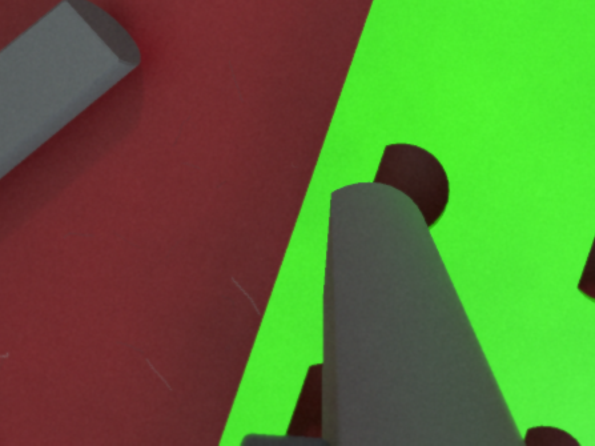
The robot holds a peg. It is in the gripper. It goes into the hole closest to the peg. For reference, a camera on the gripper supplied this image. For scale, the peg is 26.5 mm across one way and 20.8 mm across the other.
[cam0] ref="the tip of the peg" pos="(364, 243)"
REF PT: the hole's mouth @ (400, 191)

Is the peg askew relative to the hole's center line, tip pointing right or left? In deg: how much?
9 deg left

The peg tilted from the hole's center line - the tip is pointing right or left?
Left

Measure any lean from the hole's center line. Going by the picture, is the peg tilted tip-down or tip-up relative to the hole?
tip-up

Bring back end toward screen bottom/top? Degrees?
Toward screen top, 2°

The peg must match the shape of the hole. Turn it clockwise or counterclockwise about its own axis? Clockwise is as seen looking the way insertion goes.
Clockwise

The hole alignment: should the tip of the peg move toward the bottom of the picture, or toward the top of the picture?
Down

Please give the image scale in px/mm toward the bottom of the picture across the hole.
3.4

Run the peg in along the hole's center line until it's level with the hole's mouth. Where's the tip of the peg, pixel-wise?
(384, 182)

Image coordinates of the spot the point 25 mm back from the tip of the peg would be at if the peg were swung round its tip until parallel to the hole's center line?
(348, 290)

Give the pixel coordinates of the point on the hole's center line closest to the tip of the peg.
(385, 256)

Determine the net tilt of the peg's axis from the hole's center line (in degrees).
9
